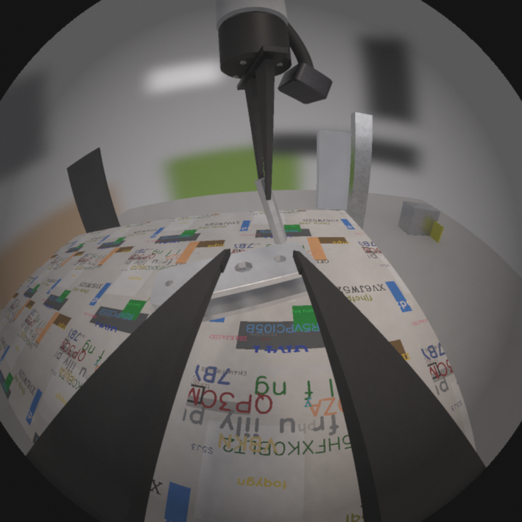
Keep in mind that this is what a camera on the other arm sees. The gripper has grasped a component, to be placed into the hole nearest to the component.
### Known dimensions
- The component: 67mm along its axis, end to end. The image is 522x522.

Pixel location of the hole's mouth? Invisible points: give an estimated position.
[280, 258]
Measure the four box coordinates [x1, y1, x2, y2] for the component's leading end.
[275, 238, 287, 244]
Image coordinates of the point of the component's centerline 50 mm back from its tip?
[266, 195]
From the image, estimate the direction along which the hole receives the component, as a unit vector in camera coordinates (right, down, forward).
[0.07, 0.83, 0.56]
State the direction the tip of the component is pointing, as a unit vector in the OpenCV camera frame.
[0.31, 0.82, 0.48]
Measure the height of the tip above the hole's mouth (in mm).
25.4 mm
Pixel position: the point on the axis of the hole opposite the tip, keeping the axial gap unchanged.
[279, 238]
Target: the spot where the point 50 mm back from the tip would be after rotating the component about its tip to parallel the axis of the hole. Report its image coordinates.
[279, 194]
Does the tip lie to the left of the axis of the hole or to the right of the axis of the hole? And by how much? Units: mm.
Right, 1.4 mm
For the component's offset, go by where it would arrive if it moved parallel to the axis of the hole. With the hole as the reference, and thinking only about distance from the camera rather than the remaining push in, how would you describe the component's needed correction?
Further from the camera
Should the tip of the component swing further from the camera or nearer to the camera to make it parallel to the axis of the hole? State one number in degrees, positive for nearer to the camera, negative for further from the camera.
-3
